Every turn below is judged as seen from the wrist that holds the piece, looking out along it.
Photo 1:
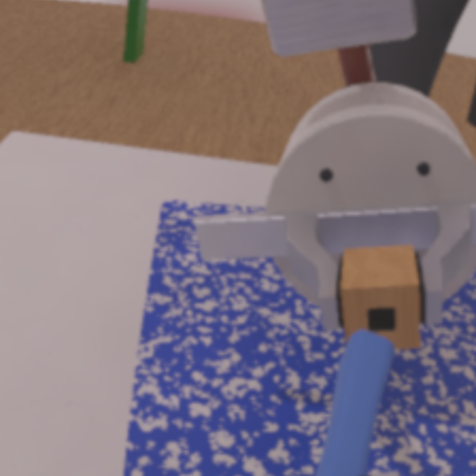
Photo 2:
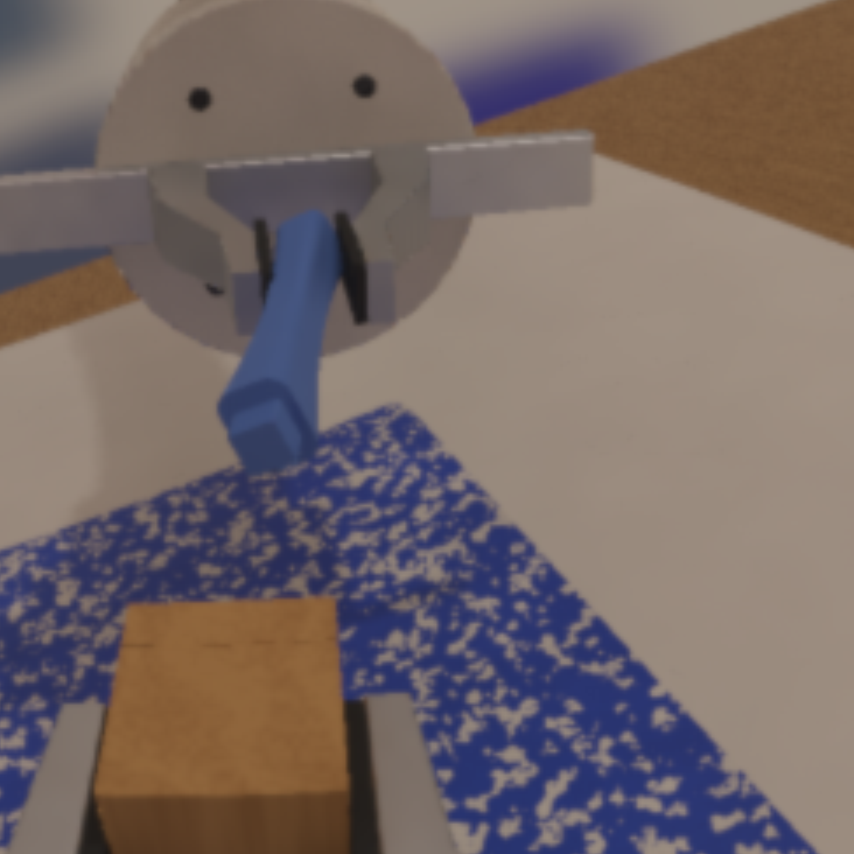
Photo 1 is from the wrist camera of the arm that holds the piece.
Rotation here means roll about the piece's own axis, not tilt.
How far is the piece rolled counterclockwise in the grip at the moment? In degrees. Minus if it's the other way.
-23.3

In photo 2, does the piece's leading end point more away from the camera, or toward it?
Toward

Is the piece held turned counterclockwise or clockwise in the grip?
Clockwise

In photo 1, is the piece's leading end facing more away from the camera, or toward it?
Away
